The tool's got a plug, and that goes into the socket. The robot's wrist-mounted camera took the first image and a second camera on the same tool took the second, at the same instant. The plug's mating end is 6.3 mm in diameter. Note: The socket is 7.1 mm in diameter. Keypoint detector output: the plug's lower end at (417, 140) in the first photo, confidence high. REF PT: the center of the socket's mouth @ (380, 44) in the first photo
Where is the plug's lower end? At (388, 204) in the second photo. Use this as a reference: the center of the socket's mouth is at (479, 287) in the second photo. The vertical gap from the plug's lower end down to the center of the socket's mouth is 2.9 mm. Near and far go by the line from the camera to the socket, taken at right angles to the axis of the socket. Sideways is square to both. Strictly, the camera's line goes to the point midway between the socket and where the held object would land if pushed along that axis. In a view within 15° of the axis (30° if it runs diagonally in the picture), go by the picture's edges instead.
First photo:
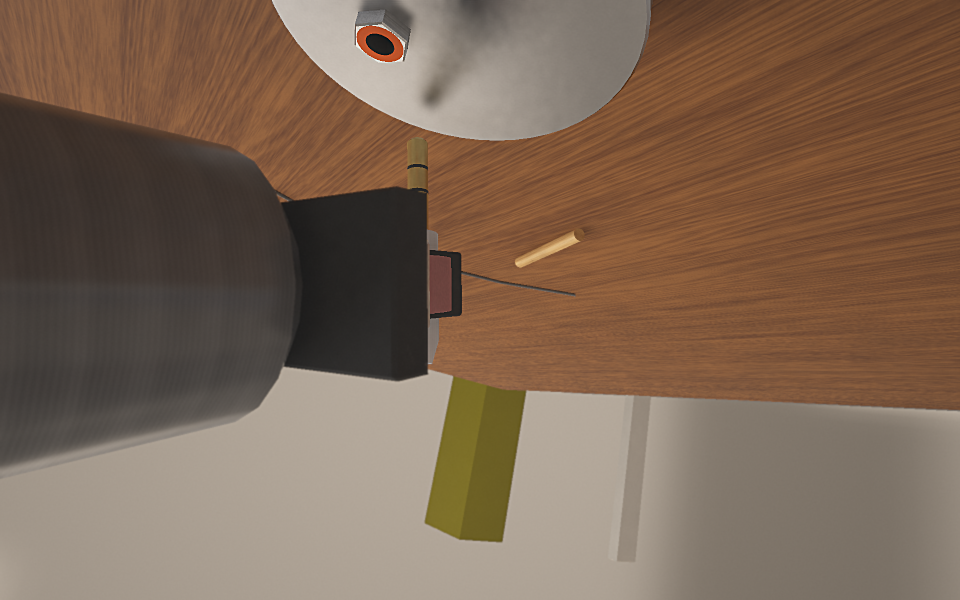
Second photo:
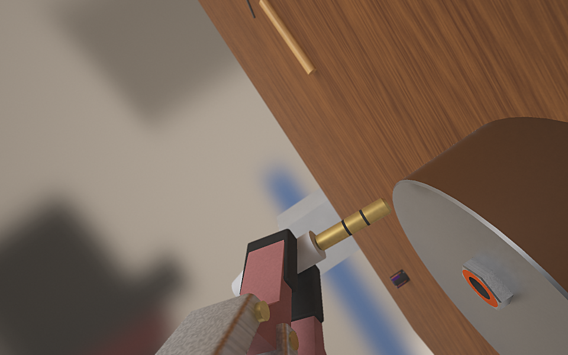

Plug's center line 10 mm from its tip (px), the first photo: (417, 171)
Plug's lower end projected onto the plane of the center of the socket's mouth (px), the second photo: (394, 199)
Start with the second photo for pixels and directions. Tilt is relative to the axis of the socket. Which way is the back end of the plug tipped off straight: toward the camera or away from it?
The back end is tipped away from the camera.
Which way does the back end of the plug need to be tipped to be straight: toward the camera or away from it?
The back end needs to be tipped toward the camera.
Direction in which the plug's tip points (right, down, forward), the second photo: [0.81, -0.53, -0.23]
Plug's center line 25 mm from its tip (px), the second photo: (328, 238)
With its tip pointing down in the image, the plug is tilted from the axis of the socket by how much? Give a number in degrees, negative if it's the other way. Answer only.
+6
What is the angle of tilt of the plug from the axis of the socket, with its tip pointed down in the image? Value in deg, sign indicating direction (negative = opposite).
+6
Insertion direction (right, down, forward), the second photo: [0.83, -0.56, 0.01]
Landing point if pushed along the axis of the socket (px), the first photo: (419, 132)
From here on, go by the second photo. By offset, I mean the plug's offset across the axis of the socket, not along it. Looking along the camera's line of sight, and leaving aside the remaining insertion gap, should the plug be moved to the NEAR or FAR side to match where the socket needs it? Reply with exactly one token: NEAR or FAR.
NEAR
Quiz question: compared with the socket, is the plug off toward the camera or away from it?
Away from it
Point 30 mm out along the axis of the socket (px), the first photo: (349, 151)
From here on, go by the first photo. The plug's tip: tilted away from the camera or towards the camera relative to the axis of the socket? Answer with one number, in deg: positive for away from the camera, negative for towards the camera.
-4
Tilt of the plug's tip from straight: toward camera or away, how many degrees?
Toward, 4°
